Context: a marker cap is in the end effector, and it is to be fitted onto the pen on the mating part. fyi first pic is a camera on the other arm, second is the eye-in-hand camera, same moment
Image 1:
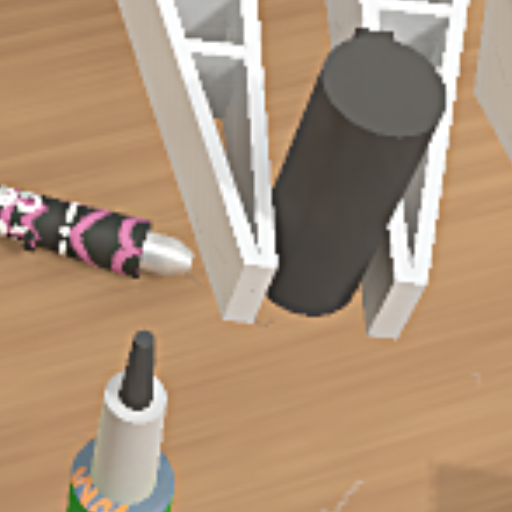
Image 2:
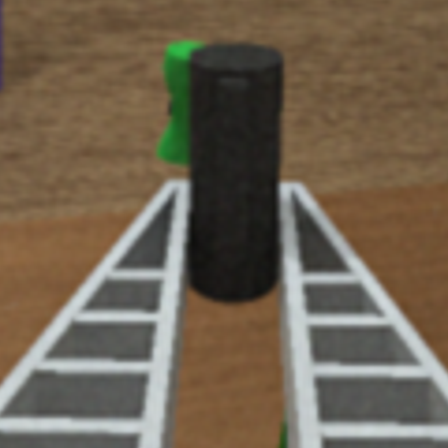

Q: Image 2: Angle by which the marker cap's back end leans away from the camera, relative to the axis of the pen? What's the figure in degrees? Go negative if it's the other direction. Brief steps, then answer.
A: Leading end at (232, 282)
30 mm back along its center line: (235, 85)
If it were straight, that would be at (256, 92)
The difference has a component of 5.8 px farther from the camera
At about 2.96 px/mm, that's 5.8 / 2.96 = 2.0 mm
Its back end leans asin(2.0 / 30) = 4° that way, so its leading end points closer to the camera
Answer: 4
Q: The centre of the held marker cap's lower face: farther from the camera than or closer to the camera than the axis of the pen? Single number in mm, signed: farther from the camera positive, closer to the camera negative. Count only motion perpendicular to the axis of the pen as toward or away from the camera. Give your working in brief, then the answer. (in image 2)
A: Image 2: leading end at (232, 282), pen at (349, 260)
Image 1: leading end at (302, 268), pen at (144, 338)
Let g be the gap along the axis, d the offset away from image 2's camera, and s the offset to the right in image 2
s ≈ -16.8 mm
In image 2 it looks -6.3 mm out along the axis: 0.85 g + 0.52 d + 0.03 s = -6.3
In image 1 it looks 11.0 mm out along the axis: 0.59 g - 0.81 d - 0.03 s = 11.0
Solving: g = 0.8 mm, d = -12.4 mm
Answer: -12.4
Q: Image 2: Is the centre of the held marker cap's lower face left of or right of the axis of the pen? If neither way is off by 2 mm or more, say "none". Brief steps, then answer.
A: Leading end at (232, 282), pen at (349, 260)
Gap along the axis ≈ 0.8 mm
Pushed straight on, it lands at (232, 287)
Its miss has a component of 112.2 px left
Scale that way ≈ 6.68 px/mm
Offset = 112.2 / 6.68 = 16.8 mm
Answer: left
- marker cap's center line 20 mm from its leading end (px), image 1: (348, 166)
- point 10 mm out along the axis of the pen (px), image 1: (153, 283)
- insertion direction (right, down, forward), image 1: [-0.01, 0.75, 0.66]
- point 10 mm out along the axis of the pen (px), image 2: (360, 204)
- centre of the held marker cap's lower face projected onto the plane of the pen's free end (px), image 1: (301, 273)
